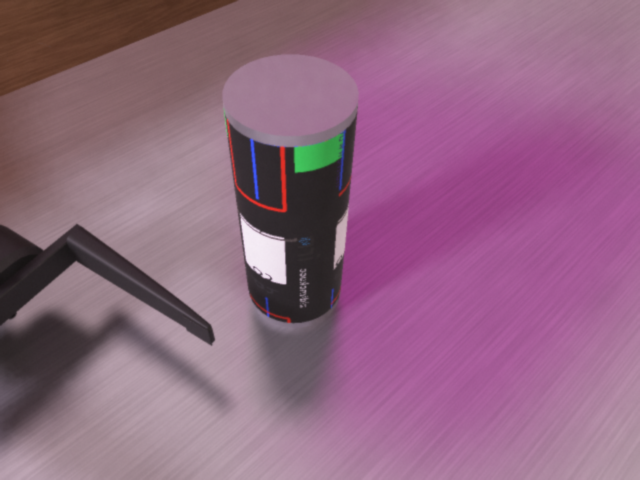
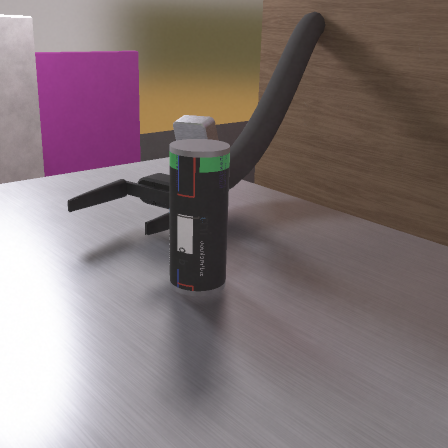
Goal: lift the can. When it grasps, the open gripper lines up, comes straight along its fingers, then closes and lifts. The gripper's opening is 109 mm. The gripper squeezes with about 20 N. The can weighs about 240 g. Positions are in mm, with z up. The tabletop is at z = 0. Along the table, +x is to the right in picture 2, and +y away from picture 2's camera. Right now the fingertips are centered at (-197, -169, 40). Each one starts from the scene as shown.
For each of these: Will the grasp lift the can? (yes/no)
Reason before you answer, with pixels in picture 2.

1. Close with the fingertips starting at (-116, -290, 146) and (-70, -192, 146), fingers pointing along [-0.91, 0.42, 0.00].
Open fingertips: (172, 143) and (230, 123)
Their height above the table: 146 mm
Way in: clear.
Between the pads: nothing. They close 5 mm to the side of it.
Answer: no

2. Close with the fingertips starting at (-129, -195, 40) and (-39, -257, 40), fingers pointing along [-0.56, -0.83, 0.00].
Open fingertips: (167, 227) and (261, 254)
Their height above the table: 40 mm
Way in: clear.
The fingers overlap it by 9 mm from their tips.
They meet a corner or a slope.
That's too steep for friction to hold.
Answer: no

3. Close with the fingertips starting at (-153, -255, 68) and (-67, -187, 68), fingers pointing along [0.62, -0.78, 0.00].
Open fingertips: (134, 219) and (230, 199)
Their height above the table: 68 mm
Way in: clear.
The fingers overlap it by 4 mm from their tips.
They only catch its edge, so the first finger pushes it aside.
Answer: no

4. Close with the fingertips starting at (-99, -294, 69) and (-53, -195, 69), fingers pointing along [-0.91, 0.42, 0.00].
Open fingertips: (193, 236) and (245, 201)
Their height above the table: 69 mm
Way in: clear.
The fingers overlap it by 5 mm from their tips.
They only catch its edge, so the first finger pushes it aside.
Answer: no

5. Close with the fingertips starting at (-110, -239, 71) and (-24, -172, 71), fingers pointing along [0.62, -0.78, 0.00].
Open fingertips: (184, 213) and (272, 194)
Their height above the table: 71 mm
Way in: a finger hits the can at (174, 202).
Answer: no

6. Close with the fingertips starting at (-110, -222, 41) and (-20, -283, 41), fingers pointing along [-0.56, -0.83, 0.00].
Open fingertips: (185, 236) and (285, 265)
Their height above the table: 41 mm
Way in: a finger hits the can at (191, 227).
Answer: no
